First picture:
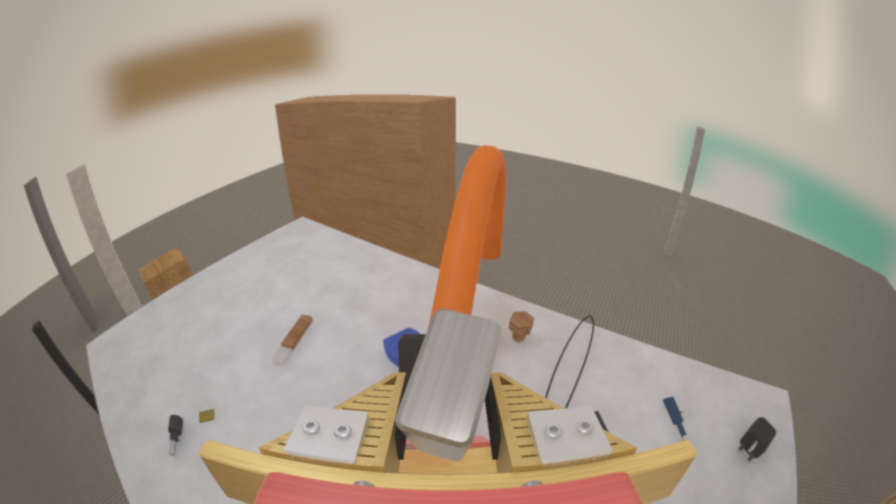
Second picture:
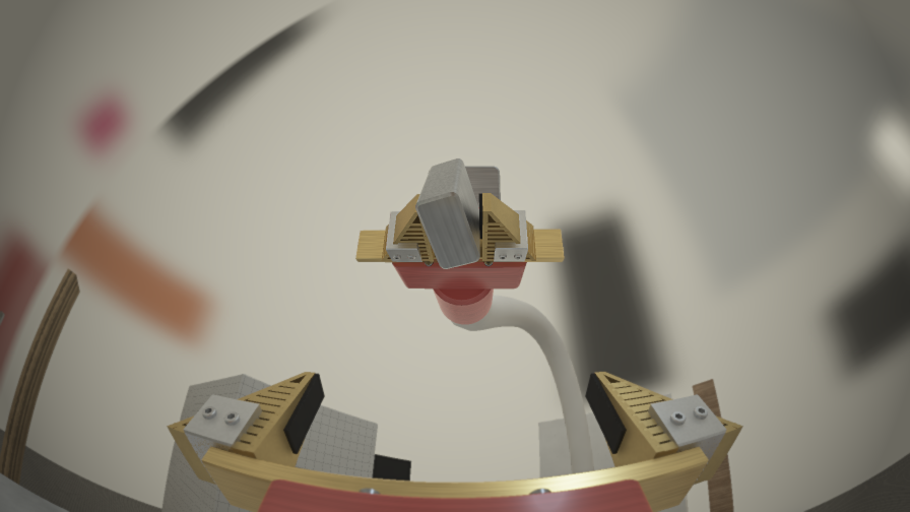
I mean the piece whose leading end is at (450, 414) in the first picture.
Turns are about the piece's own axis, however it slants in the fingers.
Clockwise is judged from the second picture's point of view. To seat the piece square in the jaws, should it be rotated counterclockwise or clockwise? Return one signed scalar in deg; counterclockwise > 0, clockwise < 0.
-16
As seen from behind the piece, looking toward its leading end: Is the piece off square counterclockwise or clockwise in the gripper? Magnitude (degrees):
16 degrees clockwise
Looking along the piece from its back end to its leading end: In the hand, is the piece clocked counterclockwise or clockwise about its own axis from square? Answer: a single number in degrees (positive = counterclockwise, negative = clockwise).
-16
